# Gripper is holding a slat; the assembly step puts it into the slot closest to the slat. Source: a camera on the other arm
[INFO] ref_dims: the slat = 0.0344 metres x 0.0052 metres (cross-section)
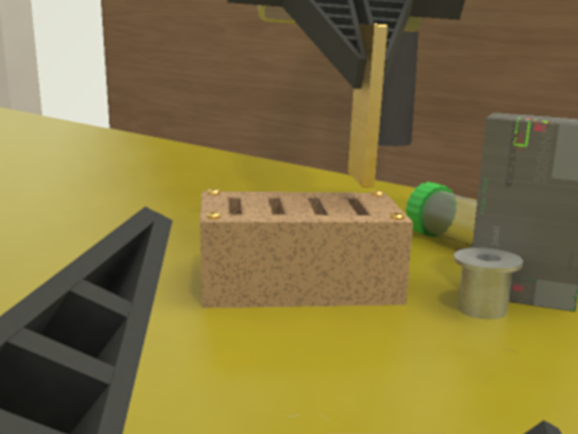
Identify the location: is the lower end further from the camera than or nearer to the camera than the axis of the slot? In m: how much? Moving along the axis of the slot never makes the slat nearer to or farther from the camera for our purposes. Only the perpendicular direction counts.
Unclear from this view: somewhere between 0.0030 m nearer and 0.0090 m further. I'd look again from closer, or from another side.

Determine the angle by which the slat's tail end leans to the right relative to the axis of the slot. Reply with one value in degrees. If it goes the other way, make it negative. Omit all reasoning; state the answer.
1

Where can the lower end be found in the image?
(360, 180)

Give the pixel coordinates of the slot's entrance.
(357, 205)

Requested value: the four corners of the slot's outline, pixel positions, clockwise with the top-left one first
(345, 196), (357, 197), (371, 215), (358, 215)

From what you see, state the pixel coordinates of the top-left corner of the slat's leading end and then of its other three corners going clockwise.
(348, 172), (358, 173), (374, 188), (362, 187)

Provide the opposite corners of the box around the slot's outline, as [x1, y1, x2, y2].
[345, 196, 371, 215]

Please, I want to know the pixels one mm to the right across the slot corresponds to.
2.2

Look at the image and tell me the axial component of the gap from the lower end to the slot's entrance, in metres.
0.0112

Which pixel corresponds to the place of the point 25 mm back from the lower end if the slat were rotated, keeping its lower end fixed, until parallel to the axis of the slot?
(363, 123)

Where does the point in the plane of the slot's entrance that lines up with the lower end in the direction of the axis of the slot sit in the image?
(359, 204)
